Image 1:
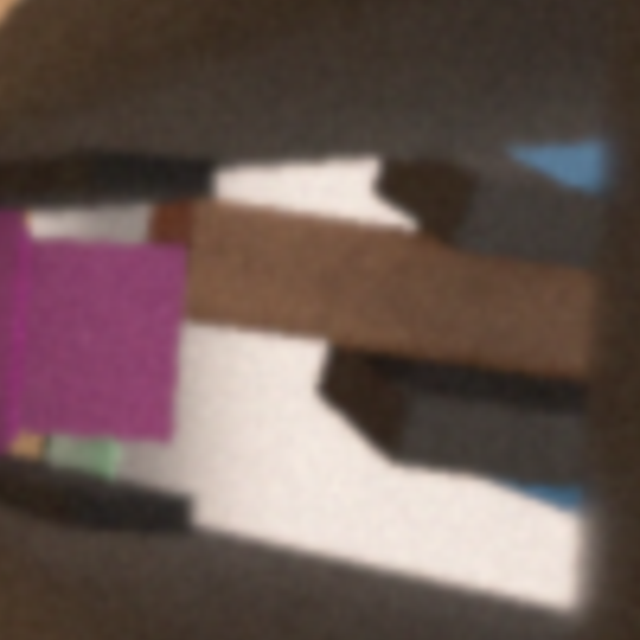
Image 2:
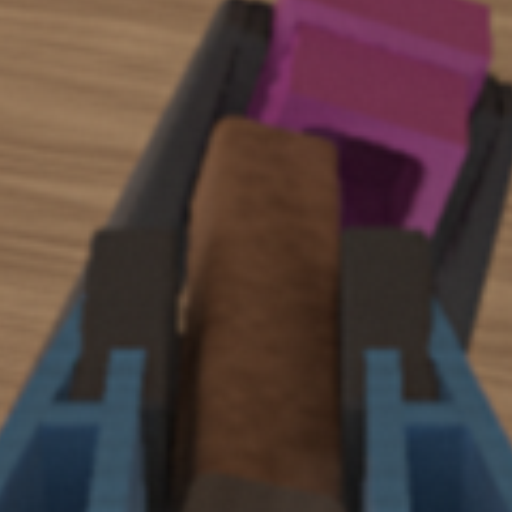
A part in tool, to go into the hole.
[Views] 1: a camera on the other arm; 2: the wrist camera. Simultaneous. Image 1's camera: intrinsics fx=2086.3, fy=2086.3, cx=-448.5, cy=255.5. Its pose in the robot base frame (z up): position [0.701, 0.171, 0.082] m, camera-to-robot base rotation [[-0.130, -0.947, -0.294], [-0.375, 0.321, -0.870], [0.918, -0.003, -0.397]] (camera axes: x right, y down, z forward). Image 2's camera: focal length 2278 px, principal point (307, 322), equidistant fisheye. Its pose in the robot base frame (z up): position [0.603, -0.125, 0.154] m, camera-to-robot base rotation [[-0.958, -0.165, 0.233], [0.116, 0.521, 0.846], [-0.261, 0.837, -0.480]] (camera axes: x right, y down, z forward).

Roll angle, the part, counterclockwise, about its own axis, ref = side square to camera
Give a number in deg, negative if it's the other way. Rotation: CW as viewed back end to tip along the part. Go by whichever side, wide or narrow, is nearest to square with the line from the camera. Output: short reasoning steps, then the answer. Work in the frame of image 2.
Across its tip, its midline runs from (203, 165) to (324, 194)
Square to the camera, that would run from (201, 178) to (327, 181)
So it's rolled about 14° clockwise
Final answer: -14

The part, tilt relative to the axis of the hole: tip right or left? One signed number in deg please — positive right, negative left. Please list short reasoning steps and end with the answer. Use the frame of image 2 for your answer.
Tip at (264, 180)
30 mm back along its center line: (257, 419)
If it were straight, that would be at (227, 411)
The difference has a component of 30.1 px right
At about 15.25 px/mm, that's 30.1 / 15.25 = 2.0 mm
Its back end leans asin(2.0 / 30) = 4° that way, so its tip points left
Final answer: -4

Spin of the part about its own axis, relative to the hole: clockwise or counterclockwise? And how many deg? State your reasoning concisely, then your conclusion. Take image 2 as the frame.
Across its tip, its midline runs from (203, 165) to (324, 194)
Matched to the hole, that would run from (204, 163) to (324, 196)
So it's rolled about 2° counterclockwise
Final answer: 2 degrees counterclockwise

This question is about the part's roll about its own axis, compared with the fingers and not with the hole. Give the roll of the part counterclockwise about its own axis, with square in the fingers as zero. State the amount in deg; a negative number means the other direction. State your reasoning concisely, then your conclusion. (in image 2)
Across its tip, its midline runs from (203, 165) to (324, 194)
Square in the fingers, that would run from (201, 180) to (327, 180)
So it's rolled about 16° clockwise
Final answer: -16
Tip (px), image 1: (165, 256)
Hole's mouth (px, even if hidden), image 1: (144, 342)
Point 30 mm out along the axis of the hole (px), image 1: (523, 371)
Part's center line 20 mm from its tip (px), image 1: (416, 293)
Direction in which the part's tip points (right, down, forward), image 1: [-0.99, -0.14, -0.08]
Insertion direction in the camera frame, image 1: [-0.99, -0.08, -0.08]
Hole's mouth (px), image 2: (348, 195)
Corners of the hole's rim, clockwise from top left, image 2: (307, 124), (430, 163), (387, 264), (268, 227)
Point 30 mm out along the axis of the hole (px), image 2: (326, 427)
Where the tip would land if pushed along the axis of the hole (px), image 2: (265, 173)
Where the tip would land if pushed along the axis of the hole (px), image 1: (152, 255)
